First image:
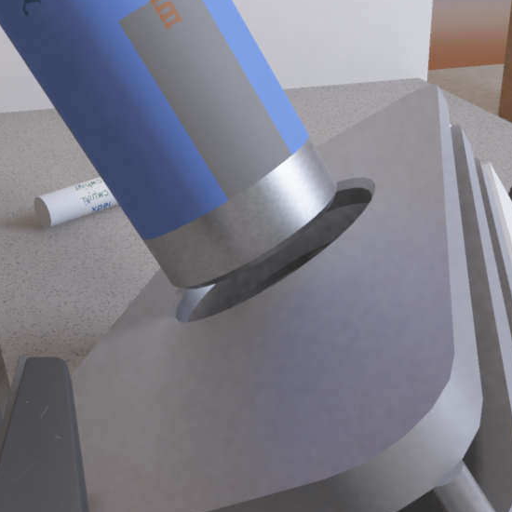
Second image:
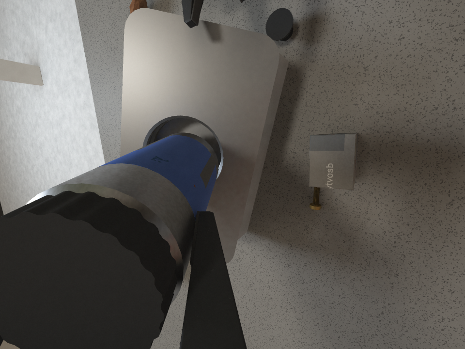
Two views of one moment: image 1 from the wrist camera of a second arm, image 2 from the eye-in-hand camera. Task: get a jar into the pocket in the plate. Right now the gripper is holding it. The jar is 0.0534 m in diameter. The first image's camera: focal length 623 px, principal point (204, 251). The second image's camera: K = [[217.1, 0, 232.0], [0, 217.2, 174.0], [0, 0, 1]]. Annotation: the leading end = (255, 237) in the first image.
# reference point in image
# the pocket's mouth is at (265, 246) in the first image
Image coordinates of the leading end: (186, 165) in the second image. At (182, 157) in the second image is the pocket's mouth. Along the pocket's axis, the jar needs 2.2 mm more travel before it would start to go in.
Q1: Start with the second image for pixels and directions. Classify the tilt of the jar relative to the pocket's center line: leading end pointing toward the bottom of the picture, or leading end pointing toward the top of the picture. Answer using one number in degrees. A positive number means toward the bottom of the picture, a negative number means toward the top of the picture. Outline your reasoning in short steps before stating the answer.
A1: Leading end at (186, 165)
50 mm back along its center line: (165, 188)
If it were straight, that would be at (168, 188)
The difference has a component of 0.0 px toward the top of the picture
At about 1.58 px/mm, that's 0.0 / 1.58 = 0.0 mm
Its rear end leans asin(0.0 / 50) = 0° that way
So: 0
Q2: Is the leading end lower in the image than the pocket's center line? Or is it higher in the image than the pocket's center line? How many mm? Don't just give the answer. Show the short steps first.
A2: Leading end at (186, 165), pocket at (182, 157)
Gap along the axis ≈ 2.2 mm
Pushed straight in, it lands at (186, 164)
Its miss has a component of 7.3 px toward the bottom of the picture
Scale that way ≈ 1.19 px/mm
Offset = 7.3 / 1.19 = 6.1 mm
So: 6.1 mm lower
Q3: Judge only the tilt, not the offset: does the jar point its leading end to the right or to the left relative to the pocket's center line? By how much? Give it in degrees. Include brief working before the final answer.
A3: Leading end at (186, 165)
50 mm back along its center line: (165, 188)
If it were straight, that would be at (168, 188)
The difference has a component of 3.1 px to the left
At about 1.69 px/mm, that's 3.1 / 1.69 = 1.8 mm
Its rear end leans asin(1.8 / 50) = 2° that way, so its leading end points to the right
So: 2° right
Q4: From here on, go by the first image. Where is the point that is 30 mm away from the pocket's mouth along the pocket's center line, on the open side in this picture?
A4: (203, 153)
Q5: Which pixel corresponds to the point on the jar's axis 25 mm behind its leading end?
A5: (208, 161)
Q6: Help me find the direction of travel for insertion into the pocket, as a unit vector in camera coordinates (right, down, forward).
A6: [0.56, 0.81, 0.20]
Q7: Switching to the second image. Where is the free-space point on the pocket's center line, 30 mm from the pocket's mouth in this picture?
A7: (173, 167)
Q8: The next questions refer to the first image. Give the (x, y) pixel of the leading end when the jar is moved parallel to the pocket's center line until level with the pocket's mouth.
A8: (259, 243)
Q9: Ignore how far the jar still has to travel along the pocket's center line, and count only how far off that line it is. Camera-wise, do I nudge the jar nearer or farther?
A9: nearer
